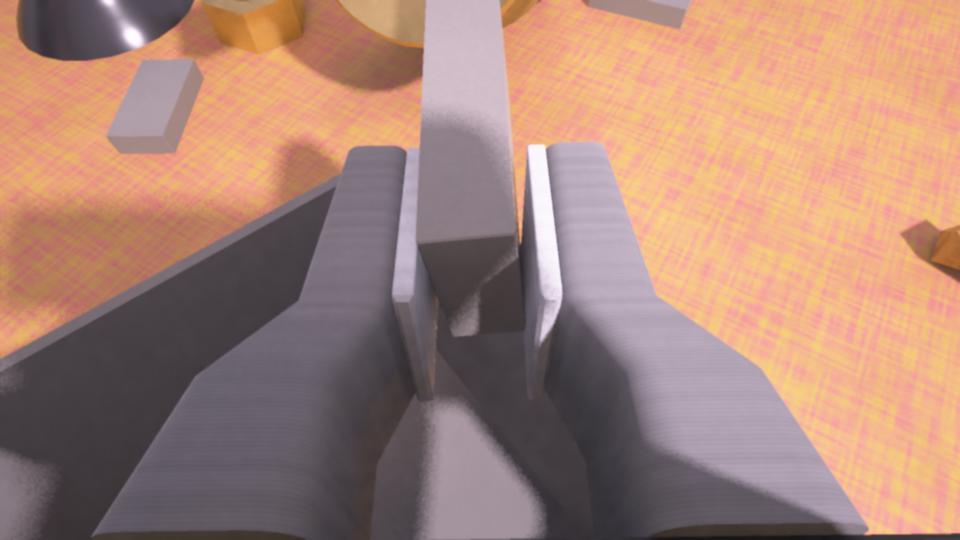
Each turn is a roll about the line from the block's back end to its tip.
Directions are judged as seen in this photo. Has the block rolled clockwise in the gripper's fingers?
no

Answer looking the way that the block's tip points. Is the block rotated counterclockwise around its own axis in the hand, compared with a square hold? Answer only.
yes

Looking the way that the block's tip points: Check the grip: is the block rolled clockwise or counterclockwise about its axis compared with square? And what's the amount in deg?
counterclockwise, 6 deg

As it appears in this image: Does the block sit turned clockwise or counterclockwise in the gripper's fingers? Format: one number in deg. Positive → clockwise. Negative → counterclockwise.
-6
